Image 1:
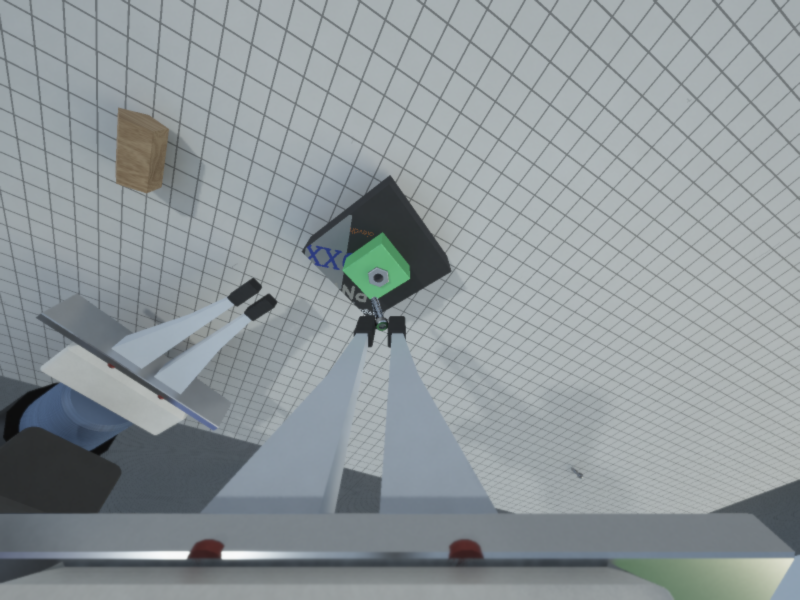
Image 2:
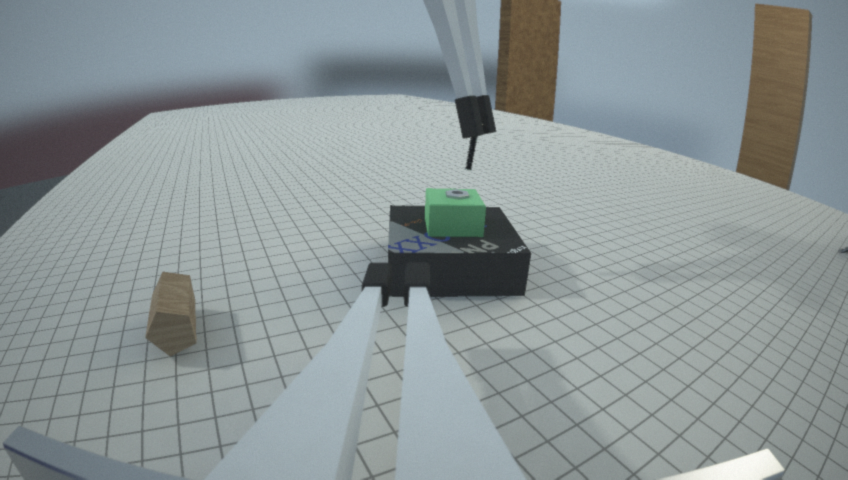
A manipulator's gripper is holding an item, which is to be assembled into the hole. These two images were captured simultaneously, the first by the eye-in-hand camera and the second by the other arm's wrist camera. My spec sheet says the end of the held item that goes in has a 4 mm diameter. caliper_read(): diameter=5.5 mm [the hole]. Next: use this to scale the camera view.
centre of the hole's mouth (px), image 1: (378, 278)
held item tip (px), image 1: (374, 299)
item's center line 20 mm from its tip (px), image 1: (381, 324)
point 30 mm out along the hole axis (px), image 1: (374, 311)
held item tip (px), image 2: (468, 169)
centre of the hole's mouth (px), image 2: (457, 192)
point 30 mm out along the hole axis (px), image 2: (461, 129)
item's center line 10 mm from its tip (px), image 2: (472, 148)
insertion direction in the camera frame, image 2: [-0.03, 0.92, 0.39]
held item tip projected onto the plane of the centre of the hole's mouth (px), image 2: (466, 195)
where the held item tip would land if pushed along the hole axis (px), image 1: (375, 287)
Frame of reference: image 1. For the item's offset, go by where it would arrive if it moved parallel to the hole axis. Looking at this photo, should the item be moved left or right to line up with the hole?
It should be moved right.
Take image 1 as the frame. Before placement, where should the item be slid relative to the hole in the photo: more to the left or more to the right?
It should be slid more to the right.
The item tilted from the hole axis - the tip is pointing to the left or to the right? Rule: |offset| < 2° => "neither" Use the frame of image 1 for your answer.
left
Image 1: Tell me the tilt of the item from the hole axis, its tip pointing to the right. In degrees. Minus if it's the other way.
-14
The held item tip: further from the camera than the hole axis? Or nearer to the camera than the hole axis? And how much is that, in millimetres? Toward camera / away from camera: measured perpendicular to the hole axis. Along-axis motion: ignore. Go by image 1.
further, 6 mm
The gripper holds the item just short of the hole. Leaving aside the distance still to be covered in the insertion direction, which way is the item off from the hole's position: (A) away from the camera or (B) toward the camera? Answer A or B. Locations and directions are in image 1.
A
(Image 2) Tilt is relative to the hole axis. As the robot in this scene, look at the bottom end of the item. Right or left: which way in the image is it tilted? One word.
left
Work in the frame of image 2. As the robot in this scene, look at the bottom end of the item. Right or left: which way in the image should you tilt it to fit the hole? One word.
right
